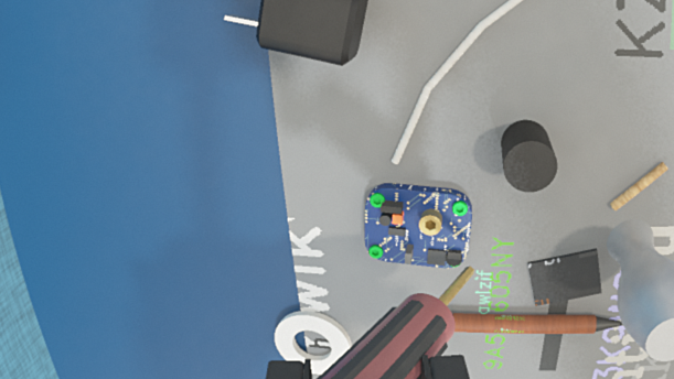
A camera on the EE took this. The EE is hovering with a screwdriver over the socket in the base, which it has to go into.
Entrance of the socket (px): [430, 225]
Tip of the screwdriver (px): [470, 270]
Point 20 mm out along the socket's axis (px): [425, 250]
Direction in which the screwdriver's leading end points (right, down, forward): [0.53, -0.26, 0.81]
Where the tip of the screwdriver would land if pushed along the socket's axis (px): [470, 259]
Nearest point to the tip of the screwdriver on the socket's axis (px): [428, 235]
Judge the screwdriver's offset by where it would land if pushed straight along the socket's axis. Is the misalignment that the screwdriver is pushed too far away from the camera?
Yes
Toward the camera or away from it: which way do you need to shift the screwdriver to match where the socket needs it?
Toward
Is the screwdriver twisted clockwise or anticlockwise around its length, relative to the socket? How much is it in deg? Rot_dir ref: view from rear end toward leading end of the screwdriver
Unclear from this view: probably between 17° clockwise and 12° anticlockwise. I'd look again from closer, or from another side.
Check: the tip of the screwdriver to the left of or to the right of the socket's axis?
Right
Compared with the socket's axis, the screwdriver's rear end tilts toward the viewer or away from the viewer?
Toward
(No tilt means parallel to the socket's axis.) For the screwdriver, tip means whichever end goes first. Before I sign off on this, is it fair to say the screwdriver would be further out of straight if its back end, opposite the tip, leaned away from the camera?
No
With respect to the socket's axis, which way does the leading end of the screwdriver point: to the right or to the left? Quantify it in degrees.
21° right
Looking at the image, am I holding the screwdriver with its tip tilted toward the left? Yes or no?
No
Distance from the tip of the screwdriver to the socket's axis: 23.4 mm
